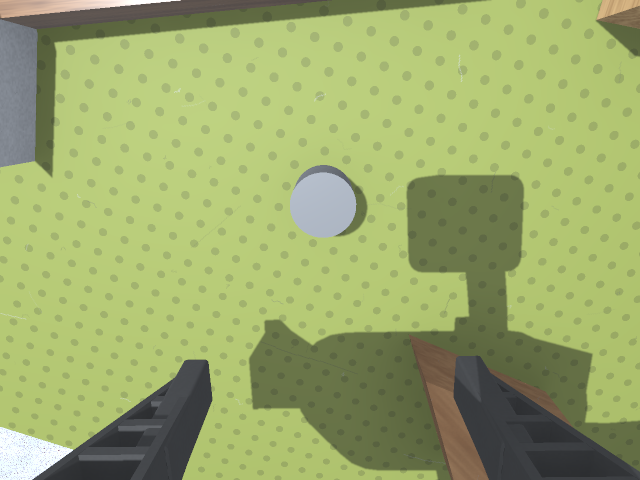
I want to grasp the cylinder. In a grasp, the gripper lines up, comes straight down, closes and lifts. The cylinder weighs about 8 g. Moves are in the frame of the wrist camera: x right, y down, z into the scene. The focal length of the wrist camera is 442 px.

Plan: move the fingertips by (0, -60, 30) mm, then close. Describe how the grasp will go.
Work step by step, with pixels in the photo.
Open fingertips: (231, 189) and (428, 184)
Their height above the table: 12 mm
Way in: clear.
The fingers overlap it by 9 mm from their tips.
Width at the pads: 22 mm
Once gripped, the pads press on it head-on.
Weight: about 8 g
Center of mass: (323, 199), 5 mm horizontally from the middle of where it's gripped
The pads can hold that.
Answer: It's held firmly, and lifts cleanly.

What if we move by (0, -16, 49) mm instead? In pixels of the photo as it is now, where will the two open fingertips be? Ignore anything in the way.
(240, 302) and (417, 299)

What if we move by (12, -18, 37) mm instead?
(266, 301) and (456, 298)

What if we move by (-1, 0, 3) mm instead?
(210, 376) and (447, 373)
